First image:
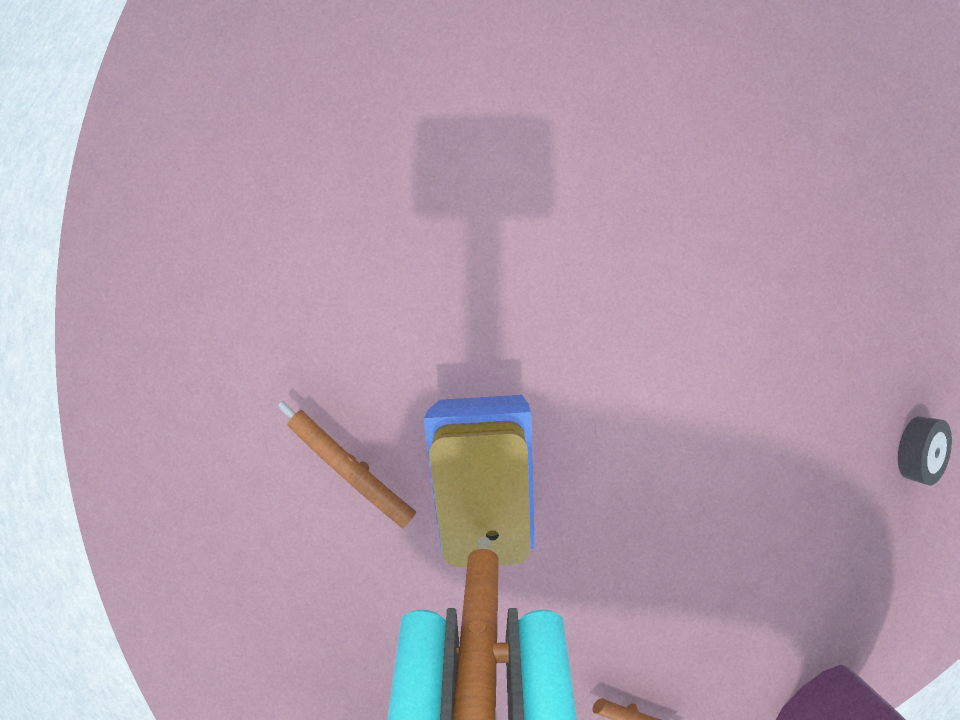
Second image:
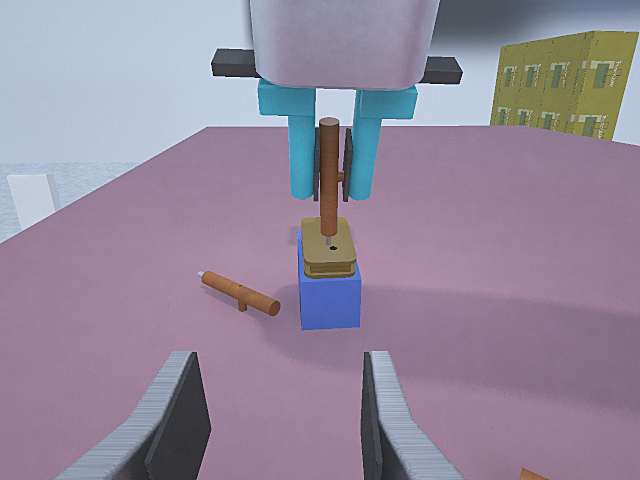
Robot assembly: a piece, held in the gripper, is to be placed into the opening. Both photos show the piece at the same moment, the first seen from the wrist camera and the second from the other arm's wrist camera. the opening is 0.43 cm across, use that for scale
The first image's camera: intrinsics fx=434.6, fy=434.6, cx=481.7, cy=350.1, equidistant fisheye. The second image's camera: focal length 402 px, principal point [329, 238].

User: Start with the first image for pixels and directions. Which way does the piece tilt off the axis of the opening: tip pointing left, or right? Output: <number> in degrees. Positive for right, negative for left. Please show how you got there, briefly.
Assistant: Tip at [484, 540]
50 mm back along its center line: [476, 670]
If it were straight, that would be at [482, 658]
The difference has a component of 6.0 px left
At about 4.2 px/mm, that's 6.0 / 4.2 = 1.4 mm
Its rear end leans asin(1.4 / 50) = 2° that way, so its tip points right
So: +2
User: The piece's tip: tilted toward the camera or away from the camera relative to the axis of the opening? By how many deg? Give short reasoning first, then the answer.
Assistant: If it were straight, the piece would be seen about 36° from end-on
It's seen about 43° from end-on
Its rear end leans 43 - 36 = 7° away from the camera, so its tip points toward the camera
So: 7° toward
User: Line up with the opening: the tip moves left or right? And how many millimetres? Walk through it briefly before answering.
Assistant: Tip at [484, 540], opening at [492, 535]
Gap along the axis ≈ 3.2 mm
Pushed straight in, it lands at [484, 535]
Its miss has a component of 8.1 px left
Scale that way ≈ 2.99 px/mm
Offset = 8.1 / 2.99 = 2.7 mm
So: 2.7 mm right
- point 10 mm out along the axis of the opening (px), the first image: [492, 553]
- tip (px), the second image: [328, 243]
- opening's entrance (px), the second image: [333, 248]
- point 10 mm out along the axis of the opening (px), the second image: [333, 233]
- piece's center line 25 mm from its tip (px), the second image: [328, 208]
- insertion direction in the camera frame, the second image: [-0.03, 0.84, 0.54]
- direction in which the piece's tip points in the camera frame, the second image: [0.00, 0.78, 0.63]
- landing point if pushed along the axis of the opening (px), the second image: [328, 248]
